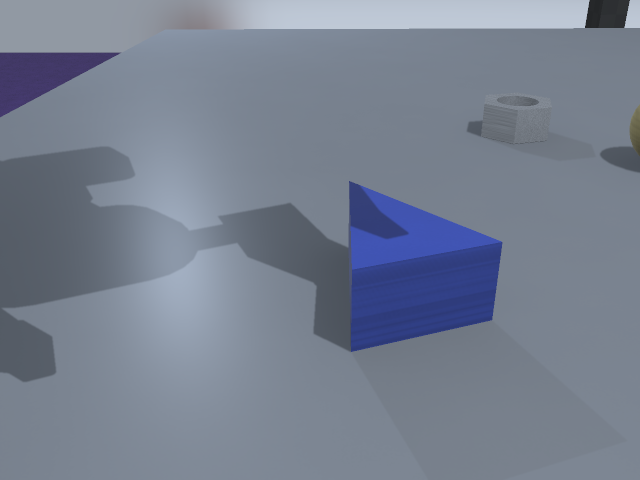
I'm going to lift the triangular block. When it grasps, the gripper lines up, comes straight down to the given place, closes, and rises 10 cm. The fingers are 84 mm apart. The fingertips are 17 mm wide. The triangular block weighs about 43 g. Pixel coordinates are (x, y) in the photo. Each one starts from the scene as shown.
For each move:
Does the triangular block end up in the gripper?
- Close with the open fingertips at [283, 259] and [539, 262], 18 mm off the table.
Yes.
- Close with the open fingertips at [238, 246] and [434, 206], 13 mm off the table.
Yes.
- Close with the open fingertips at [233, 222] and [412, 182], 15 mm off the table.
No.
